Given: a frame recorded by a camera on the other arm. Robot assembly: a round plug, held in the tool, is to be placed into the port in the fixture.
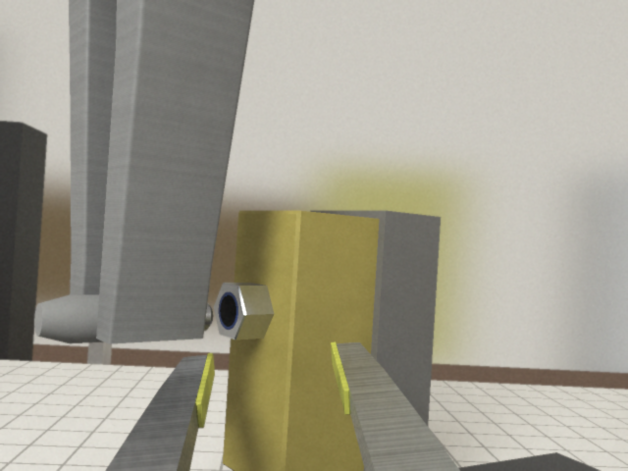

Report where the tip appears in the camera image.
(208, 315)
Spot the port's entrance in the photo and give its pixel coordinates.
(228, 310)
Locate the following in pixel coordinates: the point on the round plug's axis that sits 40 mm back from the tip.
(53, 319)
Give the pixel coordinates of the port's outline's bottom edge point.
(228, 326)
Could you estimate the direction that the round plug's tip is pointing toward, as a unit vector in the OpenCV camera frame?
[0.80, 0.06, 0.60]
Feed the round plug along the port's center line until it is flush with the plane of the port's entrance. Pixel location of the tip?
(228, 315)
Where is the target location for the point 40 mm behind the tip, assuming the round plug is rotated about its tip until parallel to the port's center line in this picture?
(55, 320)
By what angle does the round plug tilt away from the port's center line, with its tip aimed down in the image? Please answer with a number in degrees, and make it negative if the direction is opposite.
0
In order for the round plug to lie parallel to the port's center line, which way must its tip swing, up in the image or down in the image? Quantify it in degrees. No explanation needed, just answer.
0 degrees
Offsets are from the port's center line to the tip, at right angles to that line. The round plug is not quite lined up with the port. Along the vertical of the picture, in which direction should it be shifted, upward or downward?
Upward
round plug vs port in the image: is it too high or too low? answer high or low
low
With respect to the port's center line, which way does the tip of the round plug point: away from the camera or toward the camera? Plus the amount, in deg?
Toward, 2 degrees
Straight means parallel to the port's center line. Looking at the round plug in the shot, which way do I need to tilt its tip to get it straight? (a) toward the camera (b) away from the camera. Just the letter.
b
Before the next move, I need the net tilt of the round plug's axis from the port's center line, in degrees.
2 degrees
